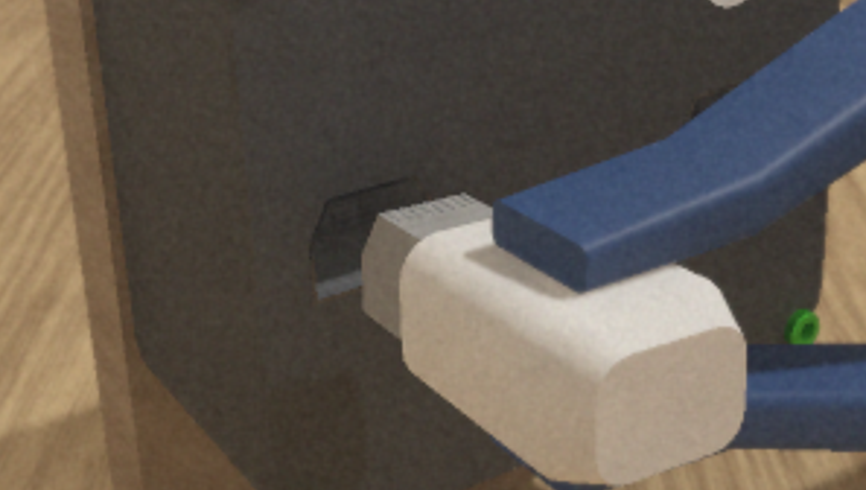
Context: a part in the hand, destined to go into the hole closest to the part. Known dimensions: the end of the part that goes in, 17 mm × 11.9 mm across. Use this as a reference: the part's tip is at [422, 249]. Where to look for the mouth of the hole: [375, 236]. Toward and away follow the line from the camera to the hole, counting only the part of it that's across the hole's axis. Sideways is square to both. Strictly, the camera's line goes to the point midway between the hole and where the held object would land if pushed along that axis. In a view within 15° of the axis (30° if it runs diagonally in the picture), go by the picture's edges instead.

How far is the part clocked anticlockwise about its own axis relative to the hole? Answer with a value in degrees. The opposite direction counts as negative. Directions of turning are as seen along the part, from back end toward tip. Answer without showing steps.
-2

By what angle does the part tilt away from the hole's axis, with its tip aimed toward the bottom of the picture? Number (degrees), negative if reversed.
0

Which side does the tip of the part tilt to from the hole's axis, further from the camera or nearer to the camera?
Further

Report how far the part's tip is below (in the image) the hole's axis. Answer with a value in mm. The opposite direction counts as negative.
-1.8

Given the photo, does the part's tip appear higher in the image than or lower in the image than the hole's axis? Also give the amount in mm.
Higher, 1.8 mm

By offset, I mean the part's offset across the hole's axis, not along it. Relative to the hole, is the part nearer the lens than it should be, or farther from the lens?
Farther

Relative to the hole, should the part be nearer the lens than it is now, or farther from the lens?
Nearer

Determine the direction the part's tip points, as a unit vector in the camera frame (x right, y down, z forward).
[-0.43, -0.23, 0.87]

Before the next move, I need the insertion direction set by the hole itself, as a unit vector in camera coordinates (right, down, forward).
[-0.46, -0.26, 0.85]

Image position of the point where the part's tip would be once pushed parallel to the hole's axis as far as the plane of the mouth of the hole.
[393, 231]

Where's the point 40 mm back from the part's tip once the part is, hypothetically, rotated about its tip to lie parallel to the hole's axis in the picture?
[654, 396]
